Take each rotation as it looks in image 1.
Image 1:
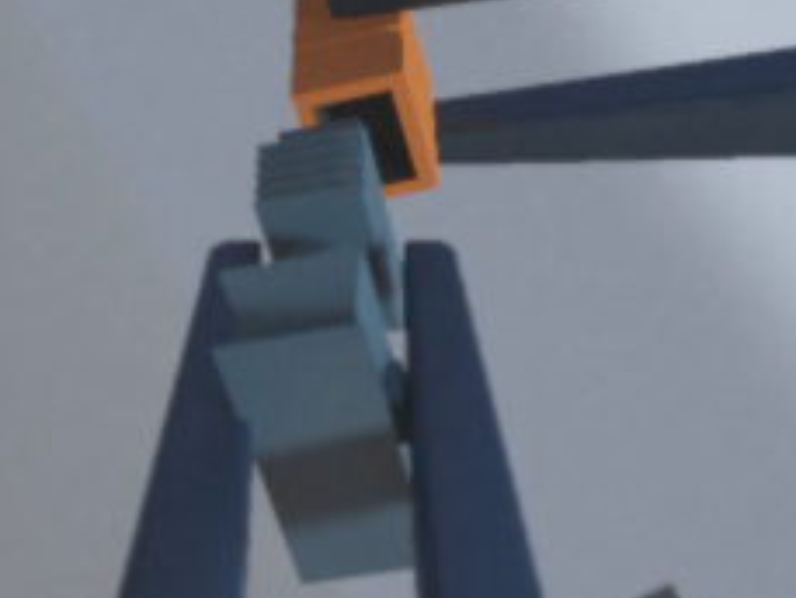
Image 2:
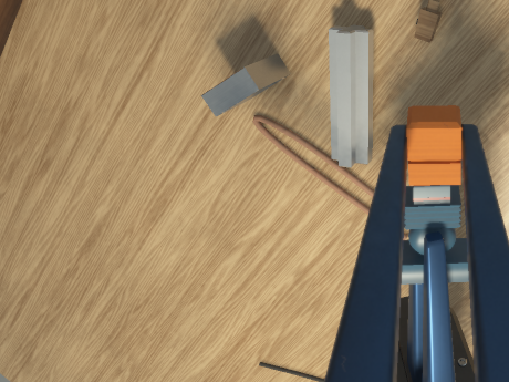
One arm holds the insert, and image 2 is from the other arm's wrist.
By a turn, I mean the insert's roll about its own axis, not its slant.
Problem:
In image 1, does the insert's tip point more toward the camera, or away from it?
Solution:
Away

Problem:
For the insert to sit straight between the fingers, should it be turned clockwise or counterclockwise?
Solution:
Clockwise
